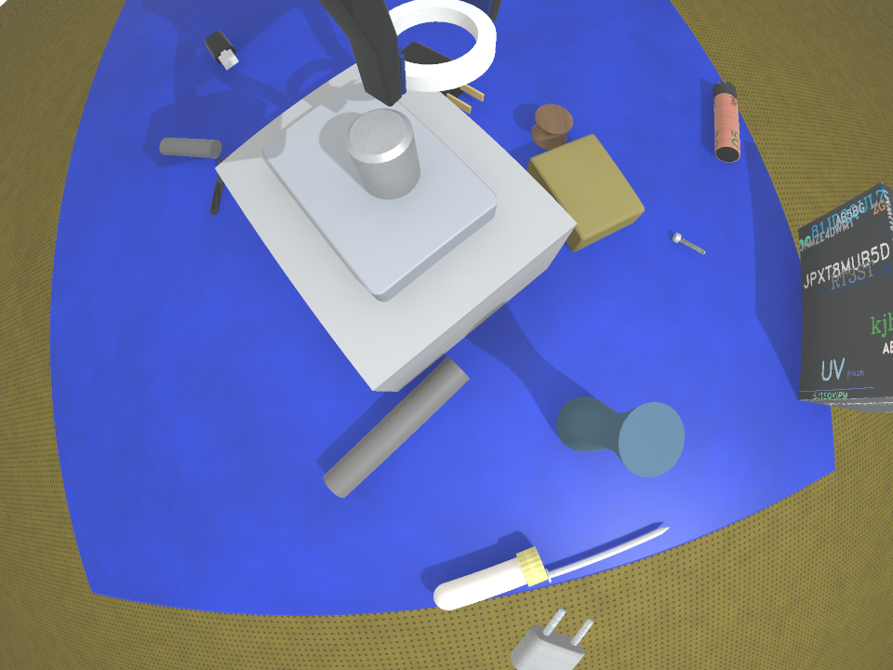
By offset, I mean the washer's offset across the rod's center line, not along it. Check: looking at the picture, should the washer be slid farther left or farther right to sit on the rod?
Farther left
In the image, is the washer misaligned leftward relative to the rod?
No
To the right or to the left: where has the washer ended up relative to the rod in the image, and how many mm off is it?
To the right, 22 mm
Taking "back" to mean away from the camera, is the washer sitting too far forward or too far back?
too far back
